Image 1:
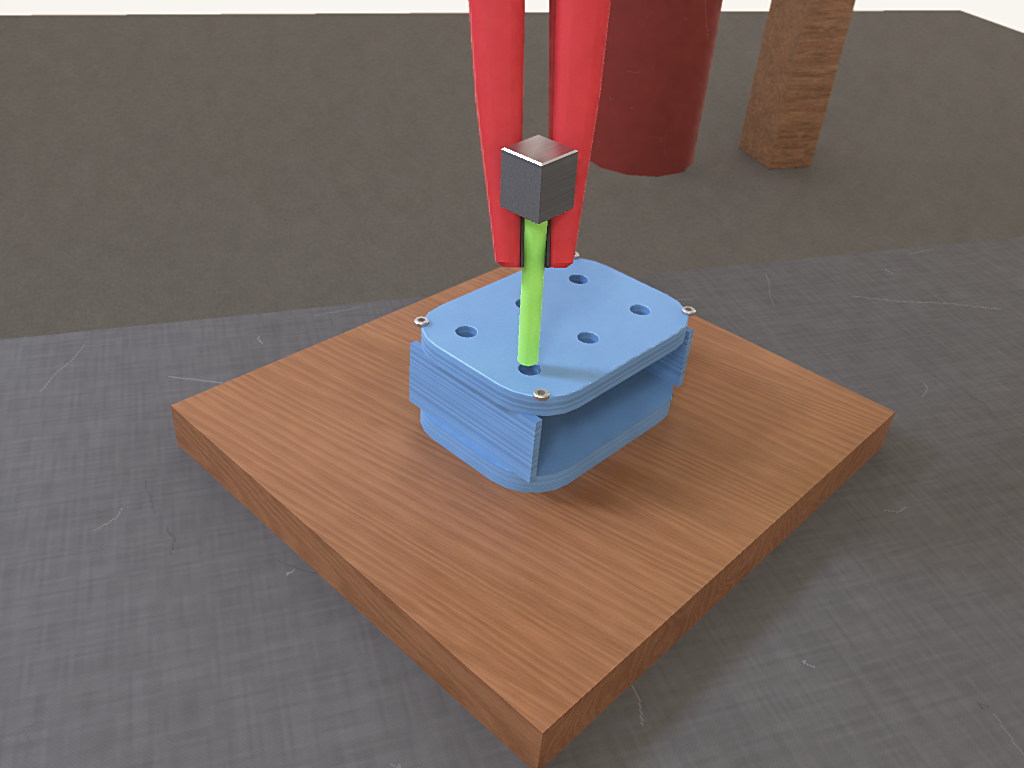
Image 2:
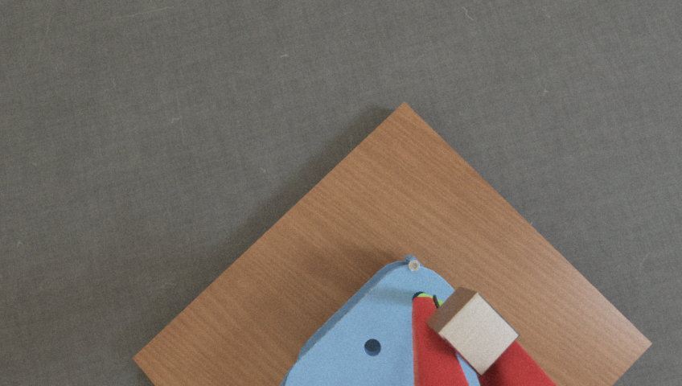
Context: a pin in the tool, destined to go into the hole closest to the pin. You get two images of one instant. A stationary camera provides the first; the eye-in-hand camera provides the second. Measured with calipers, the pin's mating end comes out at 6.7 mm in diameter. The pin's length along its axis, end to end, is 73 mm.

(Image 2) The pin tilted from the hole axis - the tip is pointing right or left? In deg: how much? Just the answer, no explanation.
2.0° left

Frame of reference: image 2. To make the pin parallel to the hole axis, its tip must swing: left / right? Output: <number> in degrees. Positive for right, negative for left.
2.0

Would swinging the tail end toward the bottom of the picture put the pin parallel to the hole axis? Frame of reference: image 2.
Yes

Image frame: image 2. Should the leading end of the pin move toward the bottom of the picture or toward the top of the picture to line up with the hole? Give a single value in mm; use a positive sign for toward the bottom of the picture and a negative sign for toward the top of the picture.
0.1
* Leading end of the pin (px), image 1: (527, 361)
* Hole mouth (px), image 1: (529, 368)
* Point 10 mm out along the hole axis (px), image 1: (532, 342)
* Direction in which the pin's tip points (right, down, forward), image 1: [-0.04, 0.80, 0.60]
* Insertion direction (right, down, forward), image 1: [-0.07, 0.82, 0.57]
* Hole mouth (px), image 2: (420, 300)
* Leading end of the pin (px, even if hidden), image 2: (423, 300)
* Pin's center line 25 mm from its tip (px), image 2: (436, 308)
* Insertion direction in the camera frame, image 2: [0.04, 0.12, 0.99]
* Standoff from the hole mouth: 2.9 mm
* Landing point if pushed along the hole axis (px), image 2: (422, 299)
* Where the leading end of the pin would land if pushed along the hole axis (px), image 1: (527, 368)

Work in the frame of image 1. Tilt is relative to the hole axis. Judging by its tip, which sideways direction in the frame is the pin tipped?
Right

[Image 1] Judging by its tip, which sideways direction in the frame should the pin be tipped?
Left

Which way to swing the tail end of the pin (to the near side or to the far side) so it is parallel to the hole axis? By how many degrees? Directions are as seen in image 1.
2.3° to the far side

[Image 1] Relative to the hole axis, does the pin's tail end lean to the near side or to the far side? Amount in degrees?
2.3° to the near side
